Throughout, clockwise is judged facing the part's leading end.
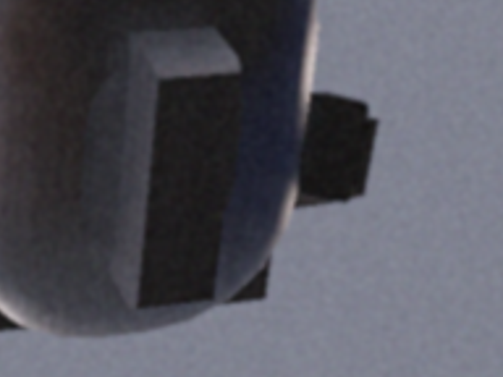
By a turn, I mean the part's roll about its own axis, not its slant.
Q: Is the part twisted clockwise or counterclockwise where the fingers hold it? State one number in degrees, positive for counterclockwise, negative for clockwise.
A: 17
